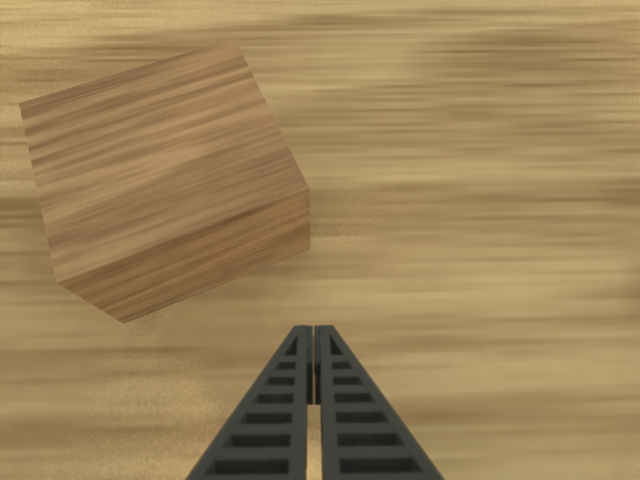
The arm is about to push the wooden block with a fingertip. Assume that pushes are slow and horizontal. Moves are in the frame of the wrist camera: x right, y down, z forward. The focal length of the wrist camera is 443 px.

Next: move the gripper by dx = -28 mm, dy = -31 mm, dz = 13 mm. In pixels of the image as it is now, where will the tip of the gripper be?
(211, 221)

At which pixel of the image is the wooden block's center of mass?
(178, 182)

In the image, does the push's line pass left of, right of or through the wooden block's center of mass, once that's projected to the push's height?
Through it

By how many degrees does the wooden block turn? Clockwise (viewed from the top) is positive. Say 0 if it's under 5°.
0

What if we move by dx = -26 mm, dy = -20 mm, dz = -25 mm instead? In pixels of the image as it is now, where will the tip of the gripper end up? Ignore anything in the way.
(172, 270)
